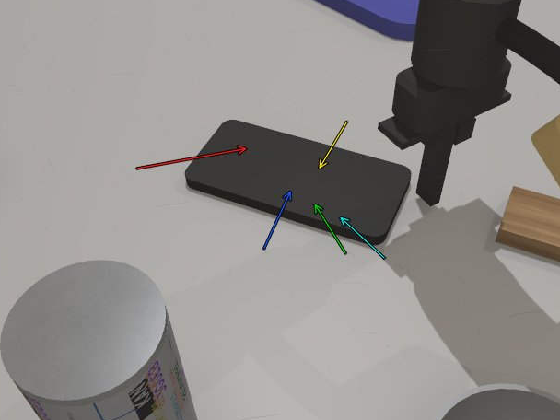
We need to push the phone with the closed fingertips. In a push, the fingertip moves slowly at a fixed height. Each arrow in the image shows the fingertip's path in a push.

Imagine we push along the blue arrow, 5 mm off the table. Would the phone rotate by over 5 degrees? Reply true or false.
false
